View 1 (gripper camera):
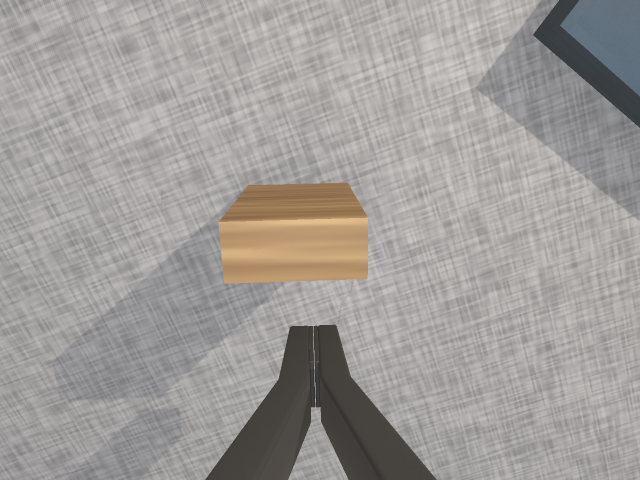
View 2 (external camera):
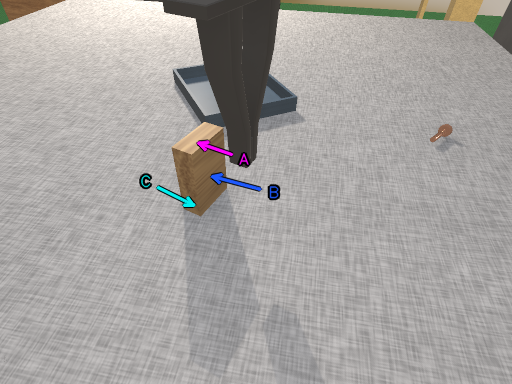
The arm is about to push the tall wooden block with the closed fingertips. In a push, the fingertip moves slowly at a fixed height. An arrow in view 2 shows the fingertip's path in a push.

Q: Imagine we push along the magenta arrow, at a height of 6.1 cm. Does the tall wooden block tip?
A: Yes

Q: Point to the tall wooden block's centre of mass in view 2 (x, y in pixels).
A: [202, 170]
